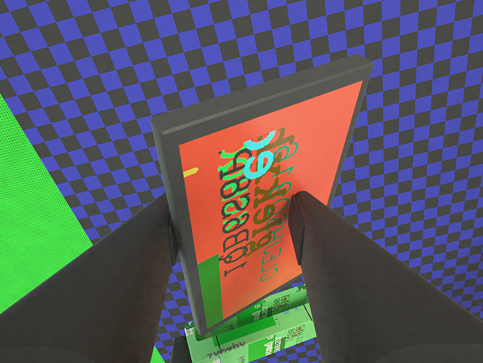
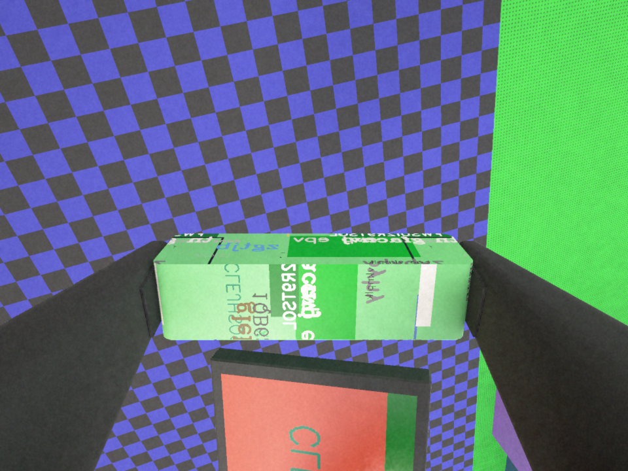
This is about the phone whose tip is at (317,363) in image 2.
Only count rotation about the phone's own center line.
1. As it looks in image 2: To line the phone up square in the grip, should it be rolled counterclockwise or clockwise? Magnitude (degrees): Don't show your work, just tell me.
31 degrees counterclockwise
